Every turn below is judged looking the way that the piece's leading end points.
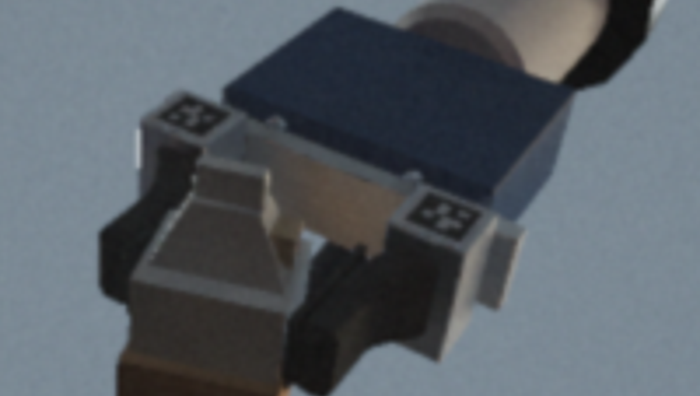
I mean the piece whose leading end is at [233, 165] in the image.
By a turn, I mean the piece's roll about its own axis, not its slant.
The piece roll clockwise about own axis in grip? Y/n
Yes
